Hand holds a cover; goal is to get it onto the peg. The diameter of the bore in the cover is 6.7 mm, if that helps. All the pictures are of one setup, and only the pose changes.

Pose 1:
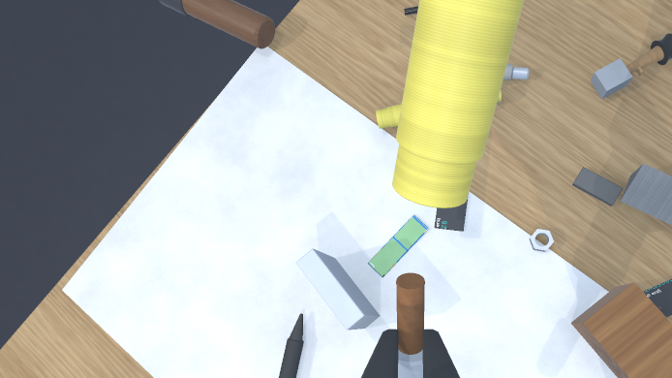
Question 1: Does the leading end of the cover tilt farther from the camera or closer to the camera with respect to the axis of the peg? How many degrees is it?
closer, 1°

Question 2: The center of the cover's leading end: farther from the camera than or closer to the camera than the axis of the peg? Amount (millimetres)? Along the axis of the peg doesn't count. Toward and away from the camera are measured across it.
farther, 2.3 mm

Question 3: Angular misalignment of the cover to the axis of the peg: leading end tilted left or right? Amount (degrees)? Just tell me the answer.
left, 10°
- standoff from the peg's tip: 20.2 mm

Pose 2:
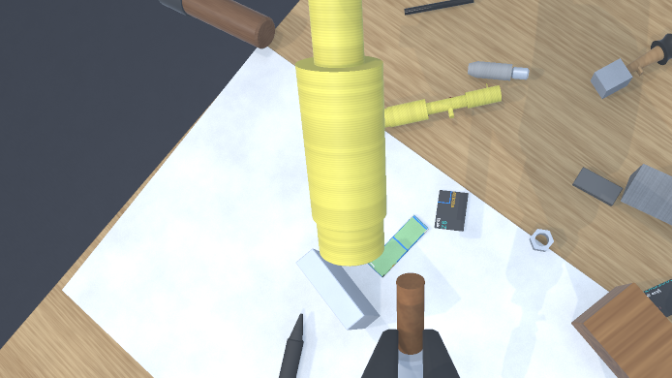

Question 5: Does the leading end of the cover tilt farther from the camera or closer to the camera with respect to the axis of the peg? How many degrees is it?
0°

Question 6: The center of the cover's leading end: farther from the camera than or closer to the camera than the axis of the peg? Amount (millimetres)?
farther, 12.7 mm

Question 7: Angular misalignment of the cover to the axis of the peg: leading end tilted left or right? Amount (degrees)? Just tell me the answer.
0°
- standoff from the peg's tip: 0.9 mm
